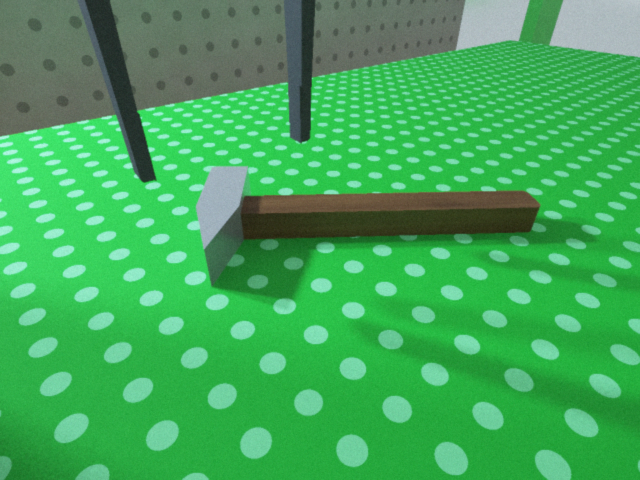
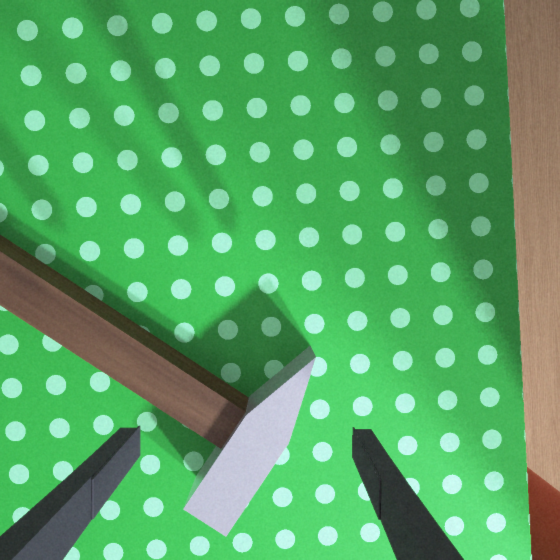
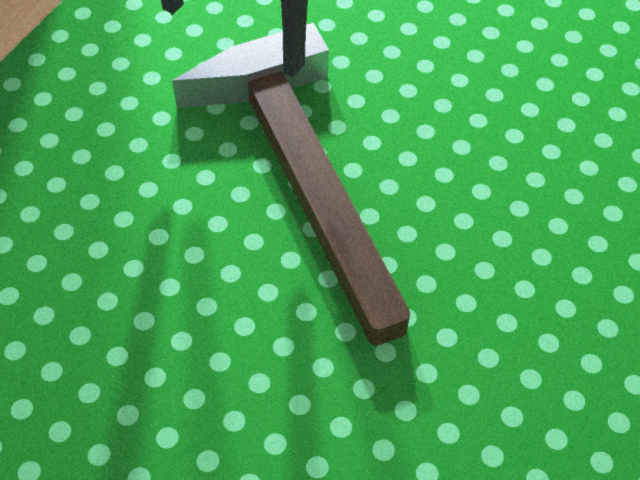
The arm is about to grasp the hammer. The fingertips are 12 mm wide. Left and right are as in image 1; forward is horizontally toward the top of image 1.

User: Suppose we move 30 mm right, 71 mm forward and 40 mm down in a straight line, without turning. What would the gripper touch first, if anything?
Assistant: The hammer
